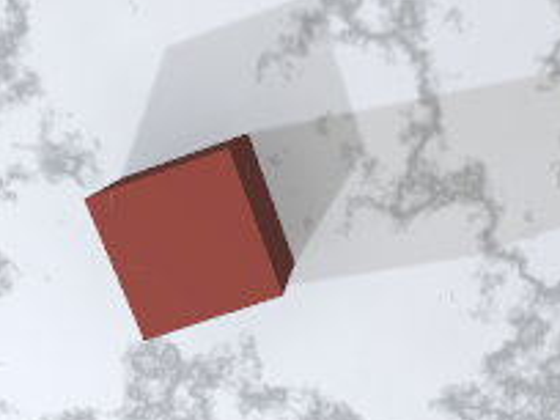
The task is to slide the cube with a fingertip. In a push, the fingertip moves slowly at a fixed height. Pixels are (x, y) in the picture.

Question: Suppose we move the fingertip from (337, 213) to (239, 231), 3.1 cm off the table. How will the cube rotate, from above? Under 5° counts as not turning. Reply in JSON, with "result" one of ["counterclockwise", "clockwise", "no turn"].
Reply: {"result": "no turn"}
